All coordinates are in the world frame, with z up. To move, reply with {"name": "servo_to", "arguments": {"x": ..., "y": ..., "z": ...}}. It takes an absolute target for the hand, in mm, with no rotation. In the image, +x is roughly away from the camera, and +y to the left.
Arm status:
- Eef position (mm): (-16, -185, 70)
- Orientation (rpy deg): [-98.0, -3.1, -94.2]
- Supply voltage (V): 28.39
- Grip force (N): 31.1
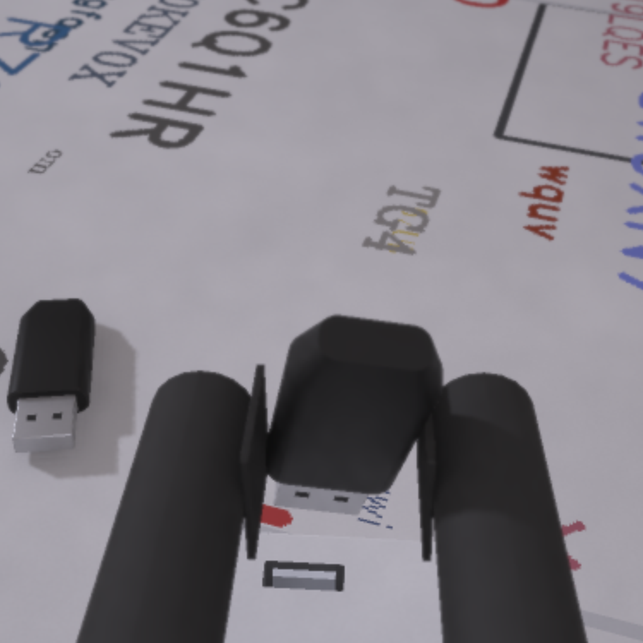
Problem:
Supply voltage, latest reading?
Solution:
28.39 V
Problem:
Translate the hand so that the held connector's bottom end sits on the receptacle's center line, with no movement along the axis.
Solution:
{"name": "servo_to", "arguments": {"x": -16, "y": -183, "z": 70}}
